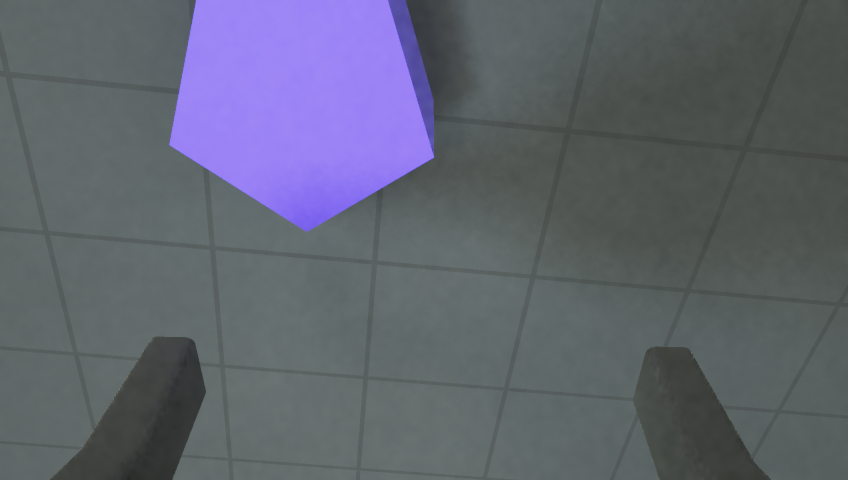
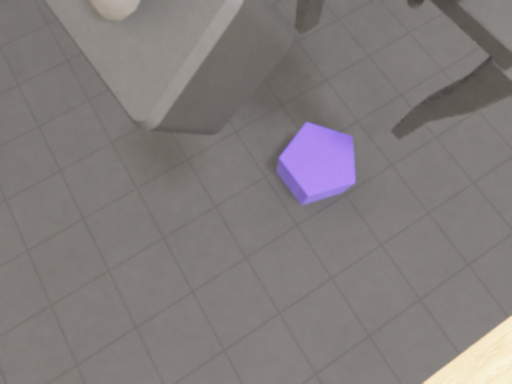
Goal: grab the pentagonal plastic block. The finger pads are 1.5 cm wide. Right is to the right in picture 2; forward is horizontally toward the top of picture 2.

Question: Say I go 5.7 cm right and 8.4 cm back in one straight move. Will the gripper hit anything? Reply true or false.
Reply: false
